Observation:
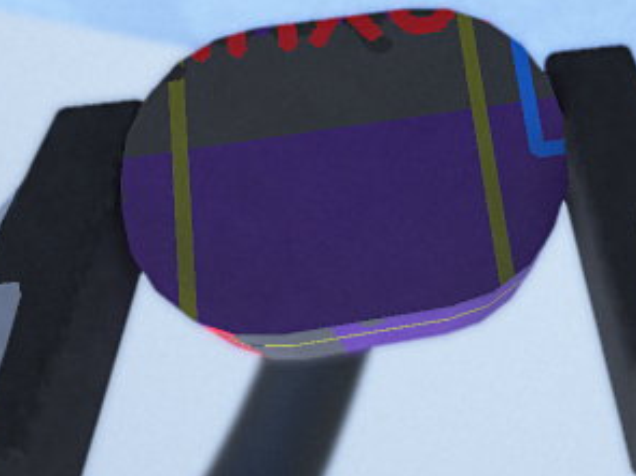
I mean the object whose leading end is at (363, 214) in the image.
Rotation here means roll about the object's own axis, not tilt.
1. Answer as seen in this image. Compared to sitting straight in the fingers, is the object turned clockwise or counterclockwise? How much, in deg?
Counterclockwise, 2.5 degrees
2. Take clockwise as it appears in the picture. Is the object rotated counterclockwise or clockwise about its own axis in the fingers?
Counterclockwise
